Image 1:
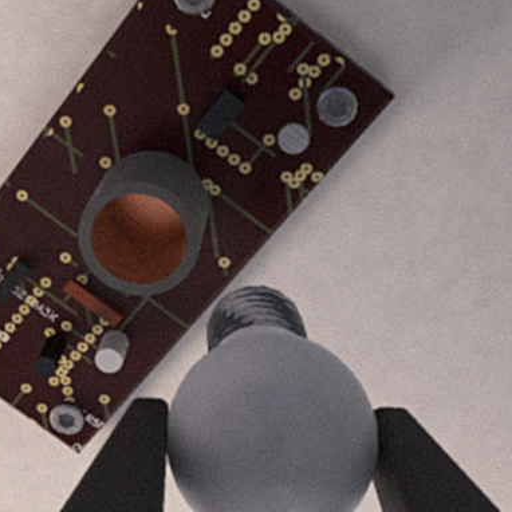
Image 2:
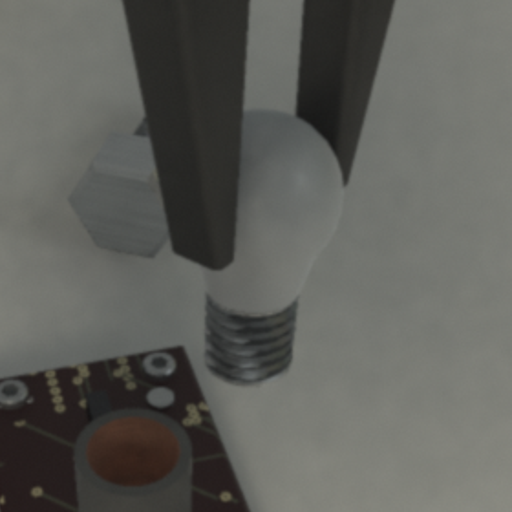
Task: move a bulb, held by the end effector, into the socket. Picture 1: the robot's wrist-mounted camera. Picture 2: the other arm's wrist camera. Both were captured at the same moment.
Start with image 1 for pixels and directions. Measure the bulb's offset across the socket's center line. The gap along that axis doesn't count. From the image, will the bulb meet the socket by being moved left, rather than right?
Yes
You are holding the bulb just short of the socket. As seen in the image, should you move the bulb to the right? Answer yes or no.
No
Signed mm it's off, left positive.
-17 mm
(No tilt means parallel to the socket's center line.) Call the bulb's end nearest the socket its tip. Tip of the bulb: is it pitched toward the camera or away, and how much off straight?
Away, 4.9°
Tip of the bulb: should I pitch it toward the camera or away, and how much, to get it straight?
Toward, 4.9°
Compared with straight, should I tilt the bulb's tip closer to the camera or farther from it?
Closer to the camera.
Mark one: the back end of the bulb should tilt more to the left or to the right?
left
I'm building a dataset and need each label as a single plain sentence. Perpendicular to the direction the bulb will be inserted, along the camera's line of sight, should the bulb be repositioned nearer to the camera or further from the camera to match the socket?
It should be repositioned nearer to the camera.
